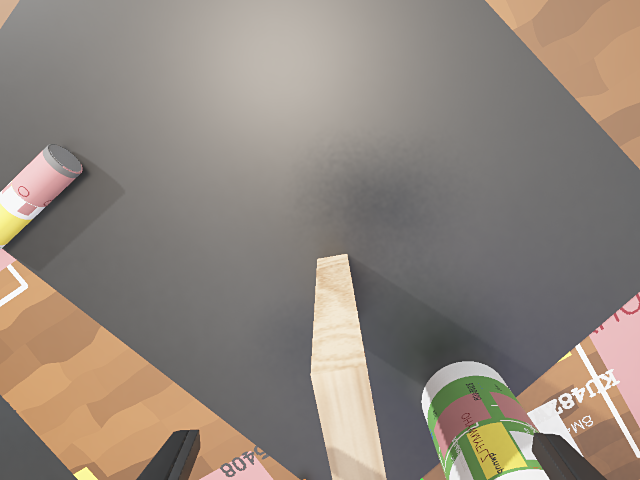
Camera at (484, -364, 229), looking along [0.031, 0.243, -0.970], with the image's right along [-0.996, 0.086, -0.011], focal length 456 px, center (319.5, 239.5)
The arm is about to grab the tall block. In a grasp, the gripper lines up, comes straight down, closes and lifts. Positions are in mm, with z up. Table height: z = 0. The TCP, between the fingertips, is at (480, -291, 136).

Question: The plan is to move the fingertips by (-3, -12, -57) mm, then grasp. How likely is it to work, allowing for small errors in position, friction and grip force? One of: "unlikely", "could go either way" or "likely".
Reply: unlikely

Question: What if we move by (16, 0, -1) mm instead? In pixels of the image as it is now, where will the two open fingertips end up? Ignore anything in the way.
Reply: (135, 440) and (463, 444)
